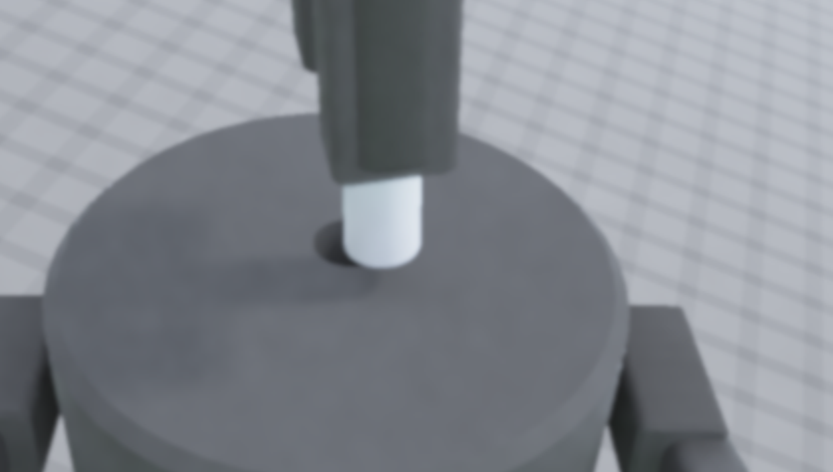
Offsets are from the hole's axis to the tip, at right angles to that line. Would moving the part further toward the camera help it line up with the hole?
No
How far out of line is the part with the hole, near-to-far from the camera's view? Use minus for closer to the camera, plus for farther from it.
-4.5 mm
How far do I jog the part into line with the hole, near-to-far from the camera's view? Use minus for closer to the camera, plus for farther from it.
+4.5 mm
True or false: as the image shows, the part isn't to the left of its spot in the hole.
True
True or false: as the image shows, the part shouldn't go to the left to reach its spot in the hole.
False
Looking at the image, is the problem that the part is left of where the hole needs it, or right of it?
It's right of it.
